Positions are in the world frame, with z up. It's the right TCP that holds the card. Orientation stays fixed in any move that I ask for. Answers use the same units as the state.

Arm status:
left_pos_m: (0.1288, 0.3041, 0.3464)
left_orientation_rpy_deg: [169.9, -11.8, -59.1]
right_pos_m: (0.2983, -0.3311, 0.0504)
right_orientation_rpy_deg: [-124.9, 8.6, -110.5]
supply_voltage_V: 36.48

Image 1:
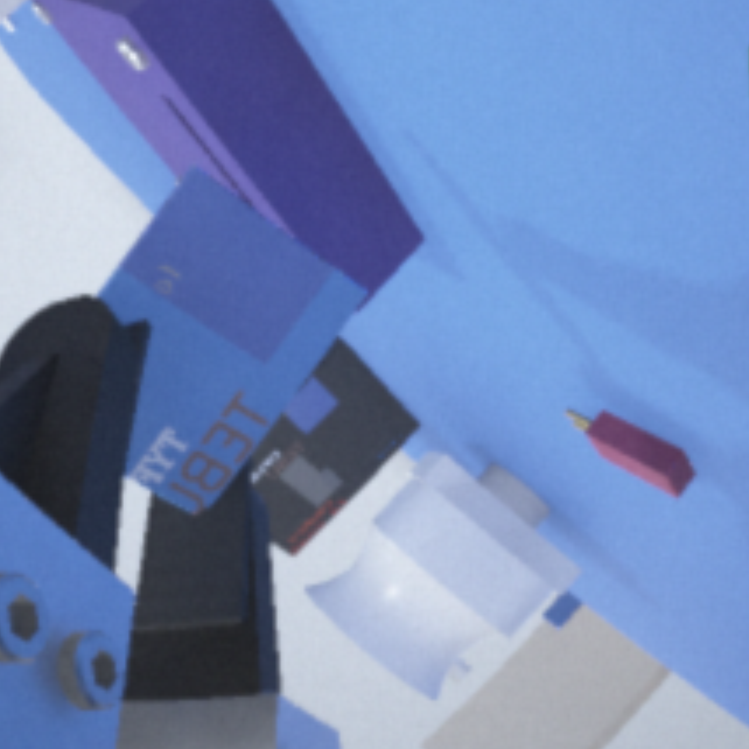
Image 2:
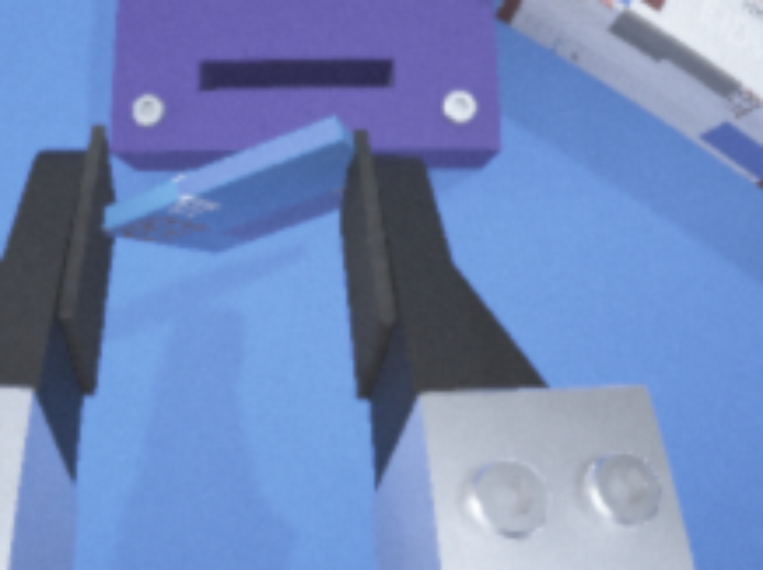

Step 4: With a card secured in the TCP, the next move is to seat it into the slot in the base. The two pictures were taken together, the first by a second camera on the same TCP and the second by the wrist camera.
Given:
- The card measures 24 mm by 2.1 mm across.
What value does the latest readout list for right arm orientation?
[-124.9, 8.6, -110.5]
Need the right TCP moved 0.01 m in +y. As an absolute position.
(0.2983, -0.3211, 0.0504)
